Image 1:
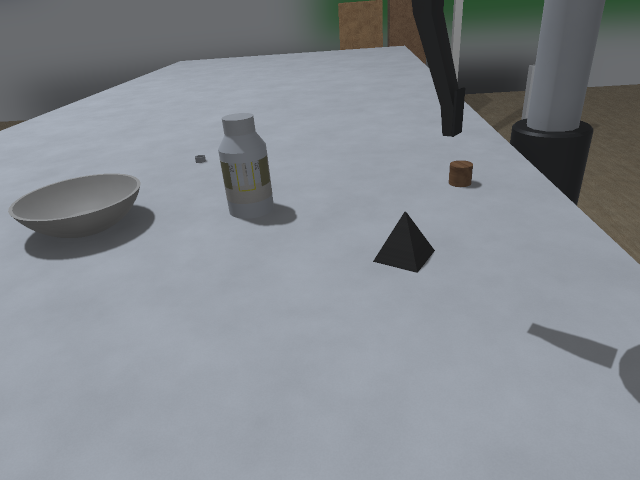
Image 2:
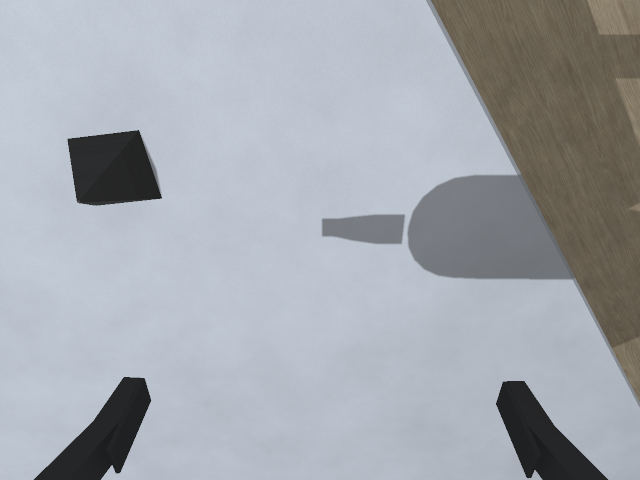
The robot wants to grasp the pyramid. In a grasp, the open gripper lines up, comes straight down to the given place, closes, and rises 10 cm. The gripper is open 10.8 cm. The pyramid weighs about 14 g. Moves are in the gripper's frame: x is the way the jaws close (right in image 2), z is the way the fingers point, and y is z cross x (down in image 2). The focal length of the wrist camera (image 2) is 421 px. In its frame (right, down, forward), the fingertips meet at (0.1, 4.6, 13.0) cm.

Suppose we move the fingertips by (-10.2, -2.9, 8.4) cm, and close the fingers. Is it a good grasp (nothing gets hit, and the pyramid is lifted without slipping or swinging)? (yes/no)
yes
